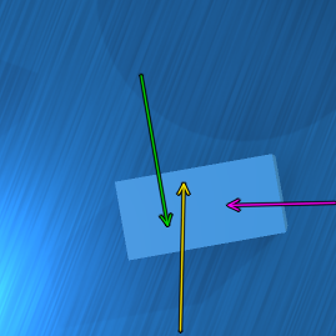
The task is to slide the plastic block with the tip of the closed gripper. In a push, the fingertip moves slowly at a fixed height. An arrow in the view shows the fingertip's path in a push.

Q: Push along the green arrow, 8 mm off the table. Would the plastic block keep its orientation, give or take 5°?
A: No.
